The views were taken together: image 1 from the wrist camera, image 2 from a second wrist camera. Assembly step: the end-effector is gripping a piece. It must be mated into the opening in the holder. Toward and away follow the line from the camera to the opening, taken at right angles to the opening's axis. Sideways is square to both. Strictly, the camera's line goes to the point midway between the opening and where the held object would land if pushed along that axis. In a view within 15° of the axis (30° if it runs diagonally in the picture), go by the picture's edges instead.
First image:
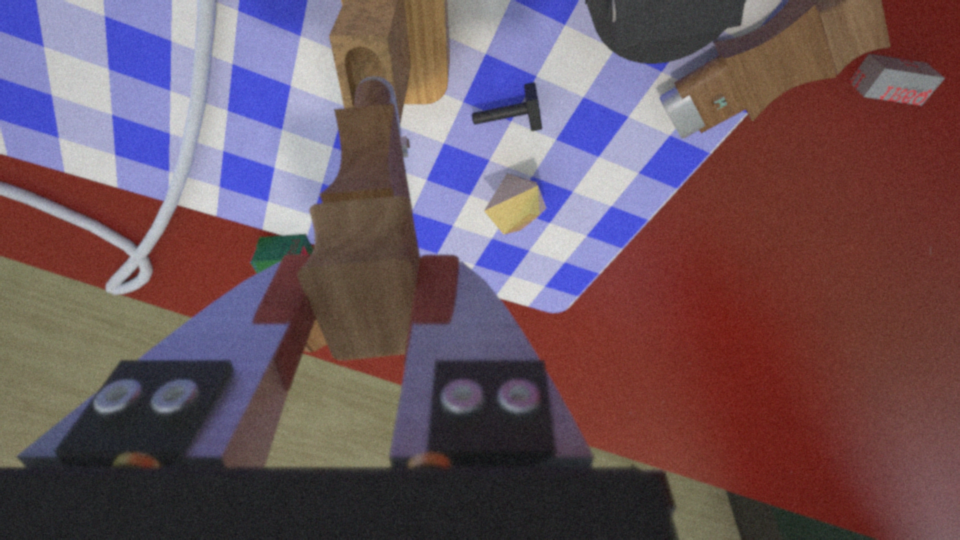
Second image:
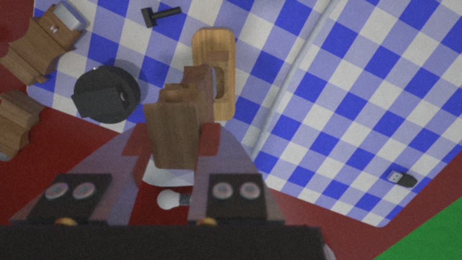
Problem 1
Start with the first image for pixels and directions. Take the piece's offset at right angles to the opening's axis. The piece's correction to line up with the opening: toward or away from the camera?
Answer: Toward
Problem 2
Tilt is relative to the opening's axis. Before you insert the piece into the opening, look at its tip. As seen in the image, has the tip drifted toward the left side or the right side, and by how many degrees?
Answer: The left side, 5 degrees
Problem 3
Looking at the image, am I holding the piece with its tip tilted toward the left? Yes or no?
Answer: Yes
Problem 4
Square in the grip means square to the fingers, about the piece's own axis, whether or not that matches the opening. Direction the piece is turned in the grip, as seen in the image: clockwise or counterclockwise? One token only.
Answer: counterclockwise
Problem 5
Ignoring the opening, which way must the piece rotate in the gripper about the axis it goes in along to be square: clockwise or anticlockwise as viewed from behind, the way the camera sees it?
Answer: clockwise
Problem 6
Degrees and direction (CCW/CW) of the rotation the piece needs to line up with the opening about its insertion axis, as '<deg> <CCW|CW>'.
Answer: 2 CW
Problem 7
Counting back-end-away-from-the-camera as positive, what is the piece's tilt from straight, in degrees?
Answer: -3 degrees
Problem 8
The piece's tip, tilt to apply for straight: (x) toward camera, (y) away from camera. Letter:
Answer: x
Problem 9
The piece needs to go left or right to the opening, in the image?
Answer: Left
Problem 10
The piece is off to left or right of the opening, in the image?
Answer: Right
